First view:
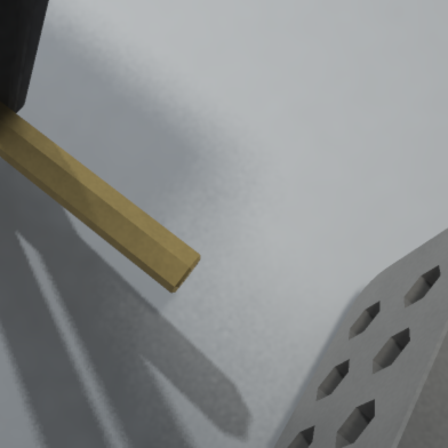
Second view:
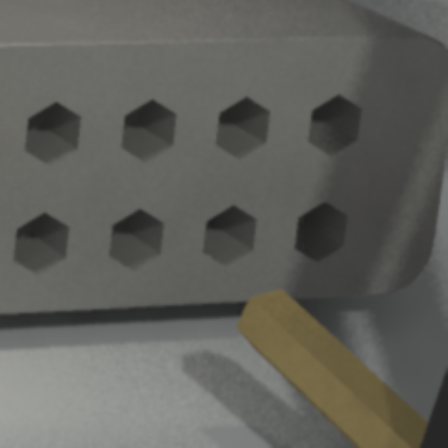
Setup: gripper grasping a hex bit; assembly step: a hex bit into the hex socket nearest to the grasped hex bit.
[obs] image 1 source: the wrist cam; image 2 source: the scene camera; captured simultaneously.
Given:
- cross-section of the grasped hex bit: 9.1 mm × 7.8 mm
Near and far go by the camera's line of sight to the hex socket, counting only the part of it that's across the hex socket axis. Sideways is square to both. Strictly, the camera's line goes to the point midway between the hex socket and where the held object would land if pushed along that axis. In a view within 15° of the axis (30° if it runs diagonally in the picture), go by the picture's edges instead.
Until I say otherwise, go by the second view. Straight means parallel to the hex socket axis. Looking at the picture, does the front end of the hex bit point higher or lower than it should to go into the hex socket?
higher

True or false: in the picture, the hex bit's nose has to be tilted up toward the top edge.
False

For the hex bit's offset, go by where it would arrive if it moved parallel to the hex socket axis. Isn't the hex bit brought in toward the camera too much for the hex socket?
No

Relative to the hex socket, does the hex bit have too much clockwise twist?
Yes.

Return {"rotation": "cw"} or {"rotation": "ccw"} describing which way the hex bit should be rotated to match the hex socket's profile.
{"rotation": "ccw"}

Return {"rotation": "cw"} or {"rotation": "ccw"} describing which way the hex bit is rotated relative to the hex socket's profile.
{"rotation": "cw"}
